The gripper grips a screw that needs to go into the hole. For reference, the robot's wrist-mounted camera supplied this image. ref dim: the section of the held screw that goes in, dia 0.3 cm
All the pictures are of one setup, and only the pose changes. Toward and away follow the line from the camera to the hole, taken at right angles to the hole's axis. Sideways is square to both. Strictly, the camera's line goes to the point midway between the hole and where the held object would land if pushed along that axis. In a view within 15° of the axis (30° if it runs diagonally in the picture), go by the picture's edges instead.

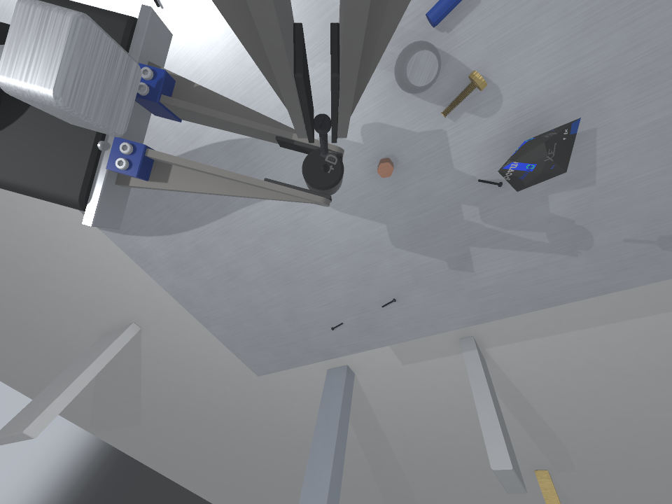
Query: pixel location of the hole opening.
(325, 168)
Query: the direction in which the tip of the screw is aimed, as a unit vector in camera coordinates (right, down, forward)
[-0.01, -0.01, 1.00]

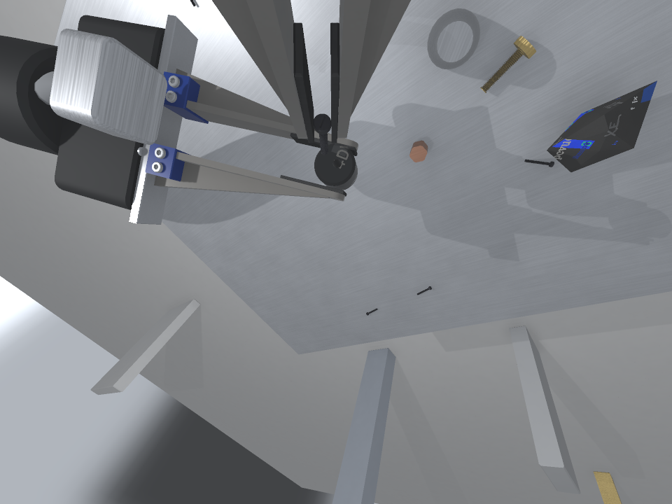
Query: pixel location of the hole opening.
(337, 163)
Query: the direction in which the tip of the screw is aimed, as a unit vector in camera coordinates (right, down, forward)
[-0.01, -0.01, 1.00]

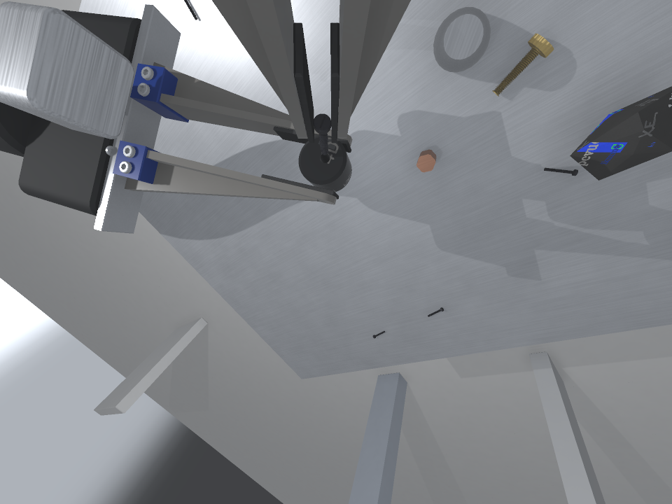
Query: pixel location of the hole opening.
(325, 158)
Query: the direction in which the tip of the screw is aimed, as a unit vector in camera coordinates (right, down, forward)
[-0.01, -0.01, 1.00]

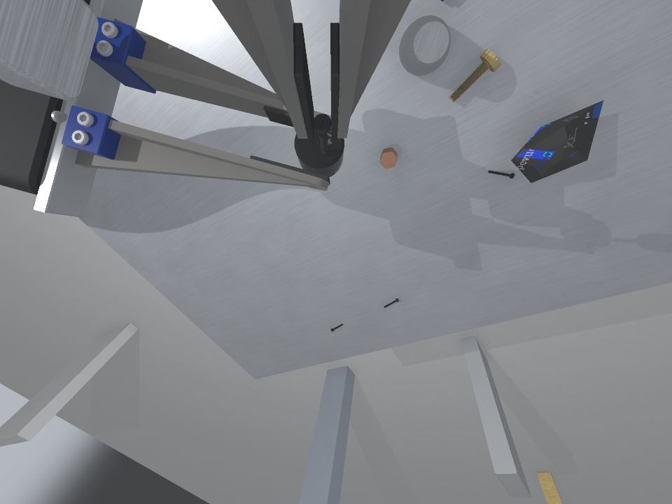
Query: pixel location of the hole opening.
(322, 141)
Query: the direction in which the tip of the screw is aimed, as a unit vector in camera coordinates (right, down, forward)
[-0.01, -0.01, 1.00]

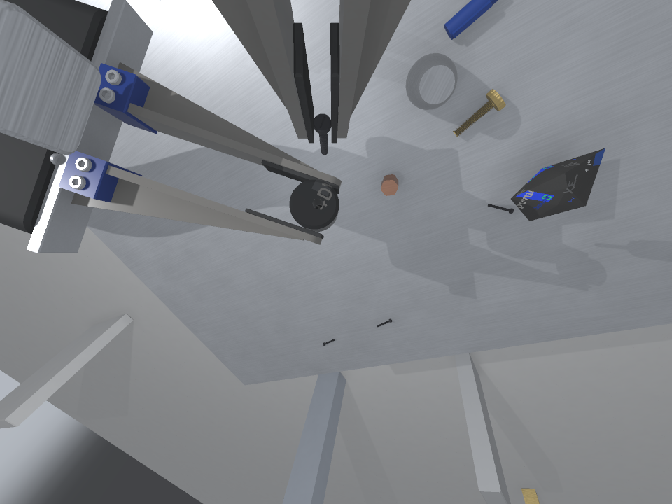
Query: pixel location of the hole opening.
(317, 203)
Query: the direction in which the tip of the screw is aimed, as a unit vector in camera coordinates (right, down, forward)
[-0.01, -0.01, 1.00]

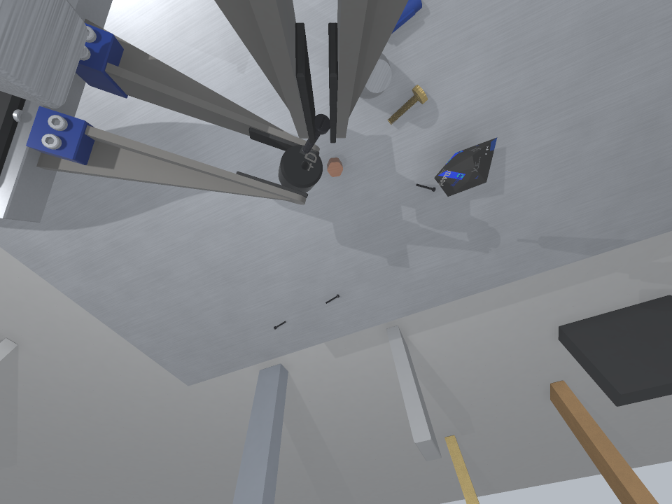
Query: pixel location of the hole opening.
(305, 165)
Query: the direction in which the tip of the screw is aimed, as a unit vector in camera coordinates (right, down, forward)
[-0.29, -0.02, 0.96]

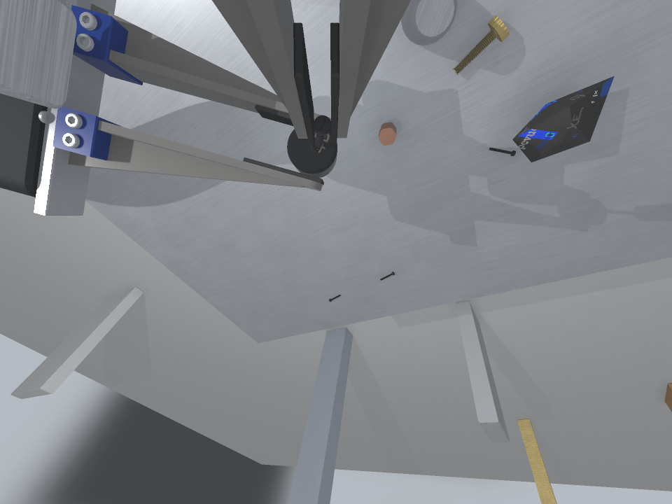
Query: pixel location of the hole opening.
(315, 146)
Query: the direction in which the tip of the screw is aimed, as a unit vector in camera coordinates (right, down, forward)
[-0.11, -0.15, 0.98]

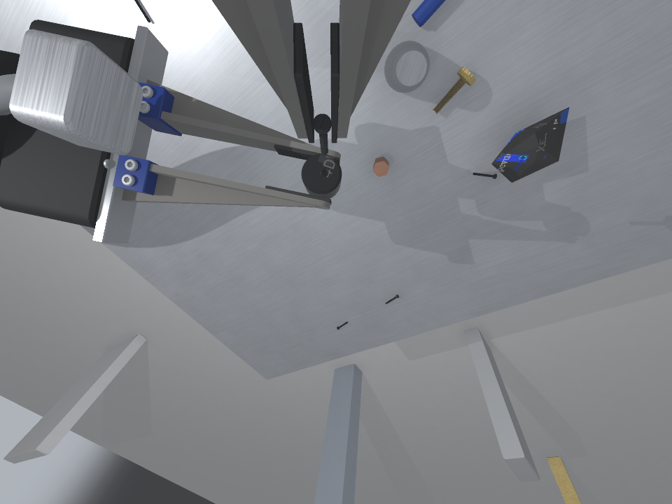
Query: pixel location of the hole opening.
(324, 172)
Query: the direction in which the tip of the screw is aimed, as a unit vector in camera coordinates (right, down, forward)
[-0.01, -0.01, 1.00]
